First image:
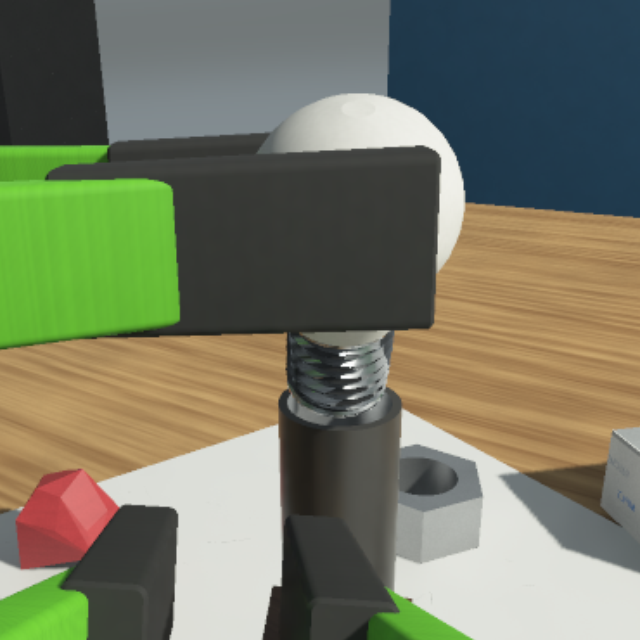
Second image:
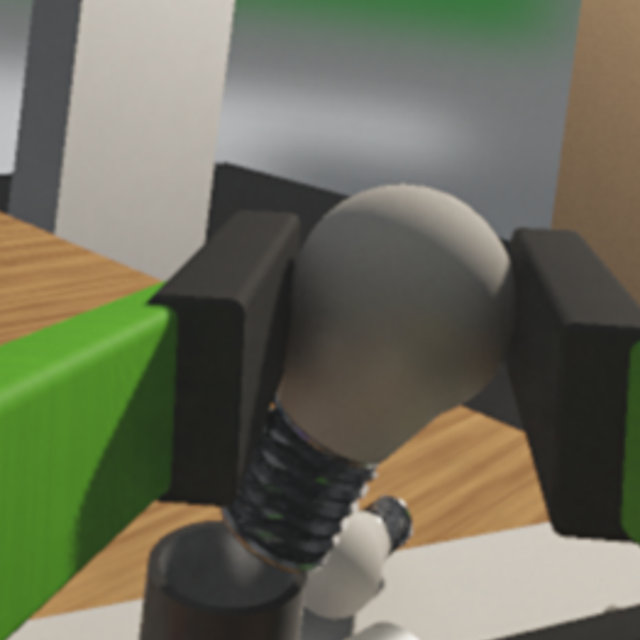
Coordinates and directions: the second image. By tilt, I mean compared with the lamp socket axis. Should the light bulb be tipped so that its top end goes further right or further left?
left

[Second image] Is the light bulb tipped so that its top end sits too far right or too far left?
right

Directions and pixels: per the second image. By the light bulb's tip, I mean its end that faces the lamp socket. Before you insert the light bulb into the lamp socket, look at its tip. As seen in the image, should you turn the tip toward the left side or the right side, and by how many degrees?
The right side, 22 degrees

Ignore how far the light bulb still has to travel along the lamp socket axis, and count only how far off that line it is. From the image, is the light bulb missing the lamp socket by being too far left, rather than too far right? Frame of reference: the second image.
No

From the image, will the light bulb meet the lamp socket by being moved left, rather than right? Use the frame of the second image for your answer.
Yes

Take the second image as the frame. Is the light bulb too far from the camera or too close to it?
Too close to the camera, by 1.6 mm.

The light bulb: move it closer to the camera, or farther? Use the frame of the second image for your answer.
Farther

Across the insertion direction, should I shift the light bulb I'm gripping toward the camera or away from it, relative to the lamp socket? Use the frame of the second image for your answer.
I should shift it away from the camera.
